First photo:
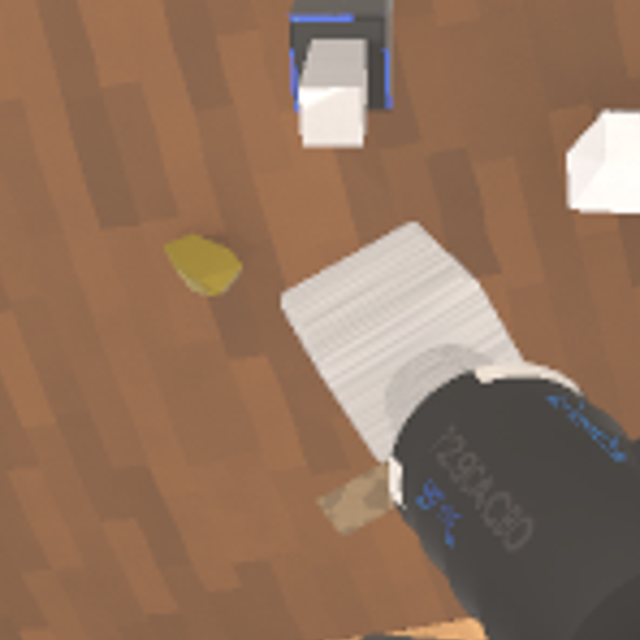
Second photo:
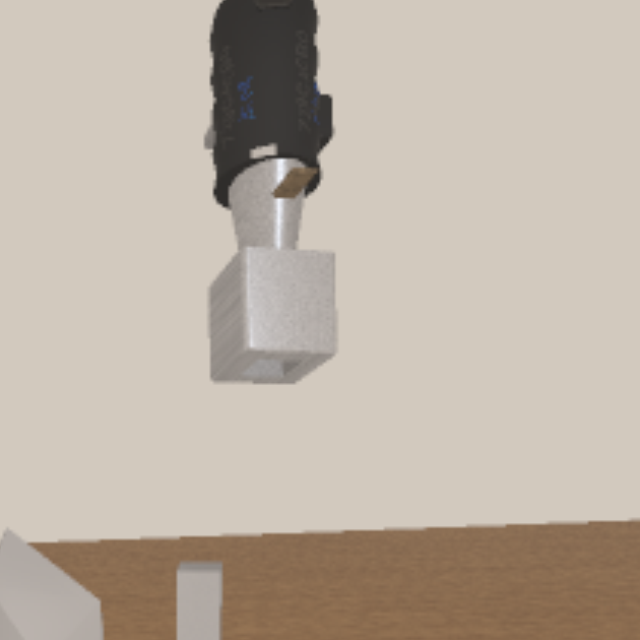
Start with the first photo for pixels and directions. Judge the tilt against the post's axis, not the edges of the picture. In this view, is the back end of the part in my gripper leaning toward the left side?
No
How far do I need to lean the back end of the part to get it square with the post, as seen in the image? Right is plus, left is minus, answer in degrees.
-16°
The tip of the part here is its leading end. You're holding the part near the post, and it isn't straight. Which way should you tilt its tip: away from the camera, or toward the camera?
toward
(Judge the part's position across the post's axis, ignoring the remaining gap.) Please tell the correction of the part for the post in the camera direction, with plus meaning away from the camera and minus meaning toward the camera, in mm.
-10 mm
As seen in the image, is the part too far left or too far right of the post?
Too far right
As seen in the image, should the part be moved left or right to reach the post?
Left
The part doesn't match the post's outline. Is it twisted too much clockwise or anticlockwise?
anticlockwise
